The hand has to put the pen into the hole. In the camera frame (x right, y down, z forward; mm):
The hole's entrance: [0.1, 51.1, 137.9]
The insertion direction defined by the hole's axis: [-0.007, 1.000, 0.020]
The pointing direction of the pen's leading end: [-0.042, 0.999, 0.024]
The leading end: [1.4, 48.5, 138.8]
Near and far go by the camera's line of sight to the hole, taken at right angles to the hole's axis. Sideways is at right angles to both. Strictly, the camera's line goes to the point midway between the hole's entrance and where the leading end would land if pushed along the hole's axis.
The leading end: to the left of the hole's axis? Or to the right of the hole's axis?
Right
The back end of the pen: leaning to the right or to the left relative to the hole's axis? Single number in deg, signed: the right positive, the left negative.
2
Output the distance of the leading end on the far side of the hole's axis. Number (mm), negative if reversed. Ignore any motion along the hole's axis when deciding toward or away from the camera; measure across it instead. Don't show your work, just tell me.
1.0
